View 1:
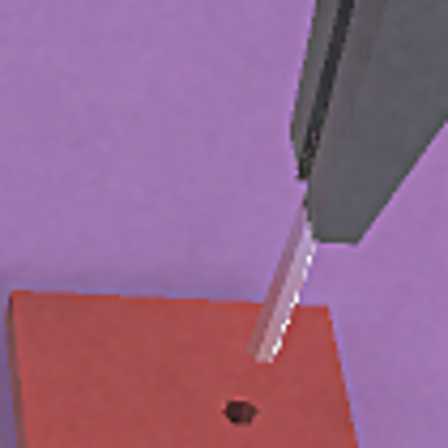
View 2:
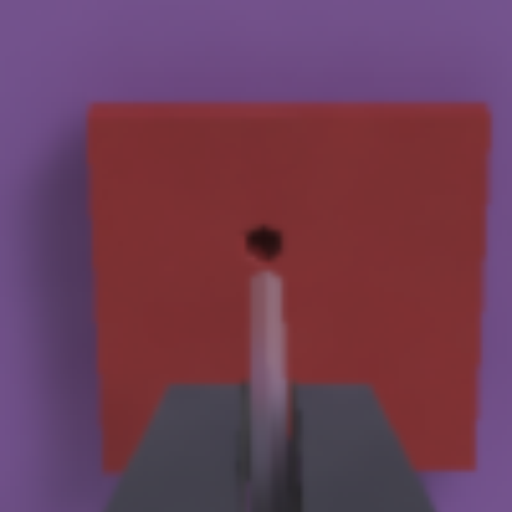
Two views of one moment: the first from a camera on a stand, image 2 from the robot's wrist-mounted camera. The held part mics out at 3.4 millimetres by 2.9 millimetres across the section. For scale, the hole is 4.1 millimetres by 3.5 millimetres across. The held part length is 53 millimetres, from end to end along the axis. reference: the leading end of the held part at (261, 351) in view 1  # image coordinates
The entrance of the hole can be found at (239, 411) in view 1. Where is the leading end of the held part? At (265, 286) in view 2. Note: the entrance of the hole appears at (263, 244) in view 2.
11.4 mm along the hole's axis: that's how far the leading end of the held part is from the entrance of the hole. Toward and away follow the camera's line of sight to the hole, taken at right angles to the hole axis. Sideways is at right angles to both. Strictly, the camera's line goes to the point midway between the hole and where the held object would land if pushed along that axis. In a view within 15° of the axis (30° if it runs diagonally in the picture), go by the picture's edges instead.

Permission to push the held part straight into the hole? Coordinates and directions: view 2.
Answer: Yes. It's lined up and straight, so push it straight in.
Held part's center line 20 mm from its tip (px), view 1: (304, 236)
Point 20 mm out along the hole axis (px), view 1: (279, 301)
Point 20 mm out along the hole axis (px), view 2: (263, 319)
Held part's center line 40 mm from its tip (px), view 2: (269, 476)
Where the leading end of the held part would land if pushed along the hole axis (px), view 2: (265, 245)
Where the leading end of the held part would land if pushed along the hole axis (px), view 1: (239, 412)
